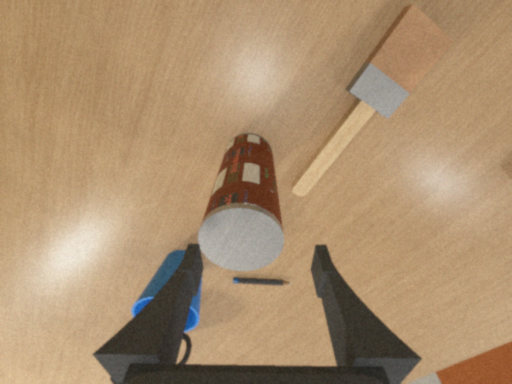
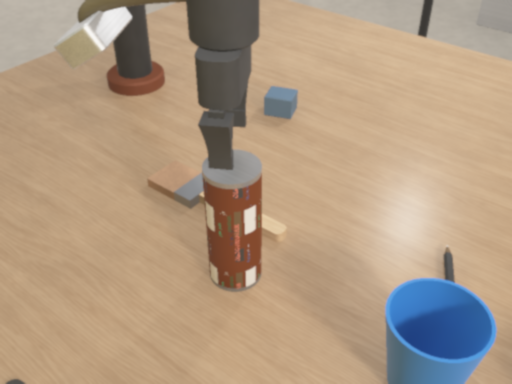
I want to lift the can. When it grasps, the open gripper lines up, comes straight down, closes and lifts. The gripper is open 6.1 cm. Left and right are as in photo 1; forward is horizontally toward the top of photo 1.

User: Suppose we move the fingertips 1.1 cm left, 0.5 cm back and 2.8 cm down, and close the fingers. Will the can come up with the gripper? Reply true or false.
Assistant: true

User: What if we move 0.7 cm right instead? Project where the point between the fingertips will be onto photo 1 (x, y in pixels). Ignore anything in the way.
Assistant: (269, 256)

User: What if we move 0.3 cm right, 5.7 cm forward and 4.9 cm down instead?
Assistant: (262, 126)

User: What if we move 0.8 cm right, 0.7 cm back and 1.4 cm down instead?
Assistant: (270, 246)

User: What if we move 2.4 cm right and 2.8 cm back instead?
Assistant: (296, 288)

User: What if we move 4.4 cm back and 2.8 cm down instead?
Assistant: (257, 268)

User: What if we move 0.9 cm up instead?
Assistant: (257, 270)

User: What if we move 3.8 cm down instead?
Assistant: (257, 214)

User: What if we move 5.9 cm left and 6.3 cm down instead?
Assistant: (182, 194)
